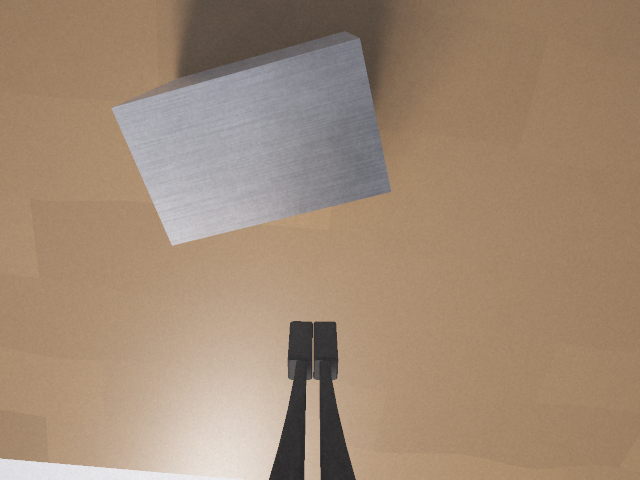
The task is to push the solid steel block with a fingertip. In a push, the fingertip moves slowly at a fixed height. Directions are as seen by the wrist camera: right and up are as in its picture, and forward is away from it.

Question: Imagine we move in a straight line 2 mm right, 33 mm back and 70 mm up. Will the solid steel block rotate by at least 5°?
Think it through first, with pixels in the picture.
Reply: The push goes from (313, 331) to (321, 64).
In the picture, it goes mostly up.
The center of mass is at (267, 127). Projected to the push's height, it's at (265, 131).
The push's line passes right of the center of mass.
Pushing up, right of the center of mass, turns it counterclockwise.
Answer: Yes.
